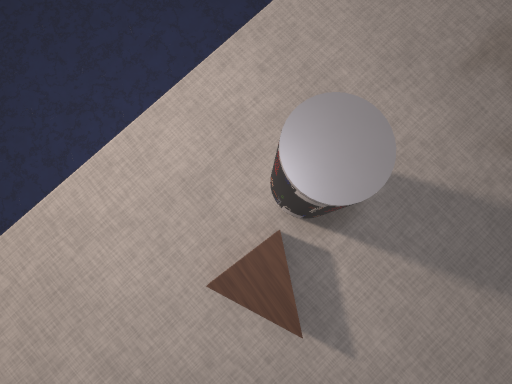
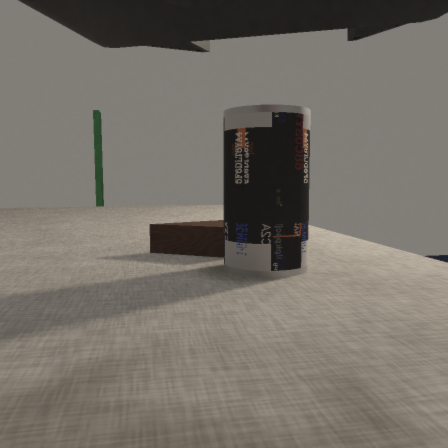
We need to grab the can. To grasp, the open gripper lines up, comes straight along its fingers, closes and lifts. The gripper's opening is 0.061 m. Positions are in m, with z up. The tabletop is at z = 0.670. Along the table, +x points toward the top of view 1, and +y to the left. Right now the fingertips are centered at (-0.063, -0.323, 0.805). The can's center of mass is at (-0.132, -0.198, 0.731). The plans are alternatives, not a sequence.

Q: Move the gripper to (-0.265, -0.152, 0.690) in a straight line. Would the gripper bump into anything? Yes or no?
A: Yes

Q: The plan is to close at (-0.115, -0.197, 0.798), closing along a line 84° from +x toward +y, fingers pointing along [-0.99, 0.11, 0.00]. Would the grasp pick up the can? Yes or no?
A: No

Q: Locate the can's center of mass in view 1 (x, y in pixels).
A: (317, 169)

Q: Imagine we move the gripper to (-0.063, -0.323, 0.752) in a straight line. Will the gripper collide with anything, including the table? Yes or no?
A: No
